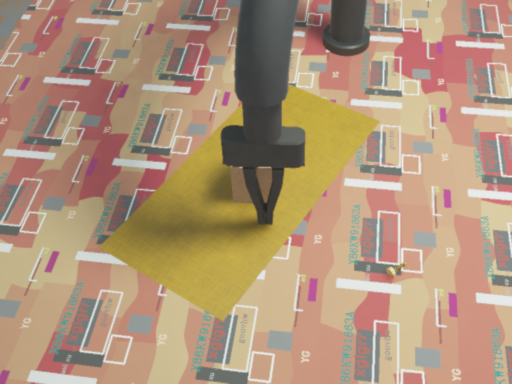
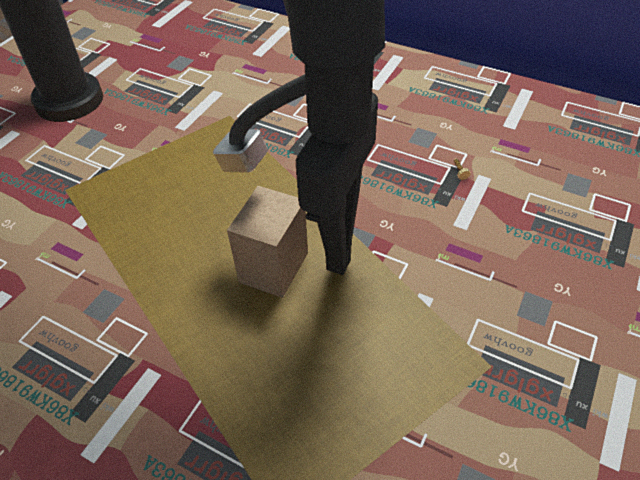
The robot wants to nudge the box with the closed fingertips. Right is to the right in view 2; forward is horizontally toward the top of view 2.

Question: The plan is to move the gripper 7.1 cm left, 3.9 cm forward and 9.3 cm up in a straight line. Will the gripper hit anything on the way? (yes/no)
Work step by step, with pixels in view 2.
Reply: Path of the gripper's tip: (338, 264) to (261, 172)
Height above the table: 0.9 cm to 10.2 cm
After 4.3 cm, a finger hits the box at (304, 200).
Answer: yes
